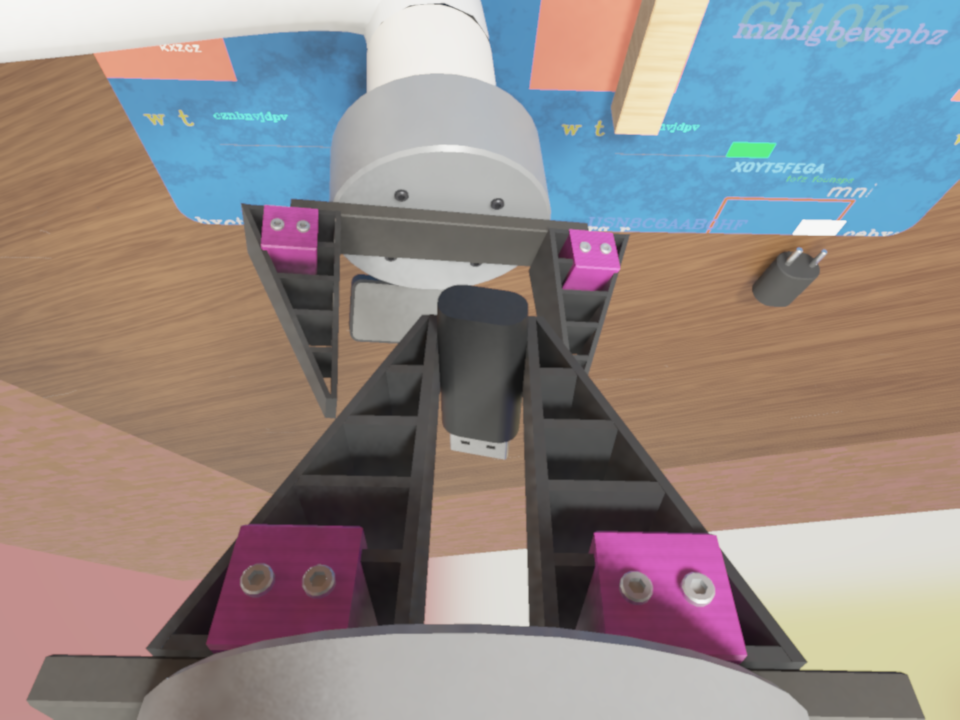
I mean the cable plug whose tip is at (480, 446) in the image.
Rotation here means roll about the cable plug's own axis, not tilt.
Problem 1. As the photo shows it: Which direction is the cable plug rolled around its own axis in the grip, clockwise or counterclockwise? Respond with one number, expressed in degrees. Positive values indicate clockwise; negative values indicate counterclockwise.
+11
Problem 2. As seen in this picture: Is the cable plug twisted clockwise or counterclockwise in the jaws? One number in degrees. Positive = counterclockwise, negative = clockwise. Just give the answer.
-11
